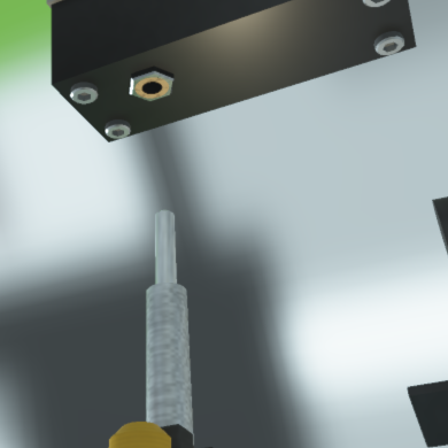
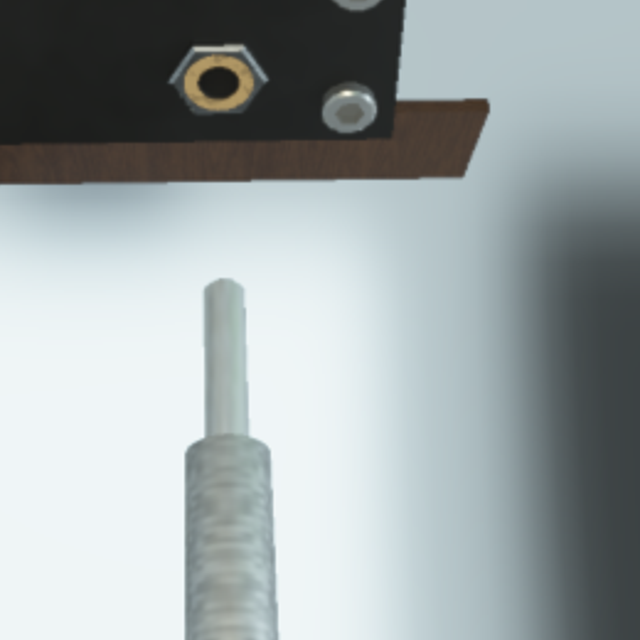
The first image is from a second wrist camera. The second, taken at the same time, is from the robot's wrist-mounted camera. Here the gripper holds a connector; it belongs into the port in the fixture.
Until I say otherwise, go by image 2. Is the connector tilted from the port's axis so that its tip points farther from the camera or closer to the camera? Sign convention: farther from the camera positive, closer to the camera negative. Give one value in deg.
-9
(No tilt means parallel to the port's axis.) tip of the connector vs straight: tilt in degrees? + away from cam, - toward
-9°
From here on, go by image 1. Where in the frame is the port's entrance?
(152, 87)
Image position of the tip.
(164, 213)
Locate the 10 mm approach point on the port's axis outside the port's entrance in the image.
(155, 124)
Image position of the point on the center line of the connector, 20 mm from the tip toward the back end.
(166, 302)
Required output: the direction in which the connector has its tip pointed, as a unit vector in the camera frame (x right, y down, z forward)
[-0.02, -0.77, 0.63]
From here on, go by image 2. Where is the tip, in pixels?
(223, 286)
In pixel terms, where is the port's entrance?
(218, 83)
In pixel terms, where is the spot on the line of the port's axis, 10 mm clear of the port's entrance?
(220, 141)
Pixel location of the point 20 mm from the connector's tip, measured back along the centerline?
(228, 475)
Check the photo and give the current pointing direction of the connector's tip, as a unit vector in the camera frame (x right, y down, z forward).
[-0.02, -0.77, 0.63]
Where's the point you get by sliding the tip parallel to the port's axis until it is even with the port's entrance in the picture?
(217, 79)
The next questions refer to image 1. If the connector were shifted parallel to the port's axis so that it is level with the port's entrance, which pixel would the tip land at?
(153, 88)
